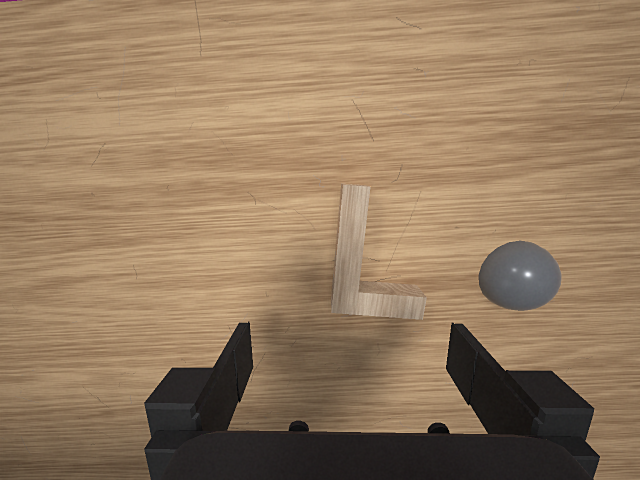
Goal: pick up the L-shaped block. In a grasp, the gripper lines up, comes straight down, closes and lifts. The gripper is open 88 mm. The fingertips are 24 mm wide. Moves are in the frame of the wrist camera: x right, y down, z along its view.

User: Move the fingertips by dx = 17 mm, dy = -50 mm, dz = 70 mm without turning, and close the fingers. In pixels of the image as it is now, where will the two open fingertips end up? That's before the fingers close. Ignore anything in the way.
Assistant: (301, 236) and (425, 236)

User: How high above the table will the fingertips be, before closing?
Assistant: 8 mm

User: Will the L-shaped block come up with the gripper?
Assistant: Yes

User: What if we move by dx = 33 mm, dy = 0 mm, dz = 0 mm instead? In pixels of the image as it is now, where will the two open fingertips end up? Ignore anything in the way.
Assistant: (324, 344) and (522, 345)

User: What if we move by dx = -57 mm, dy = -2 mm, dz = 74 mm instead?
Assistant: (199, 301) and (319, 302)
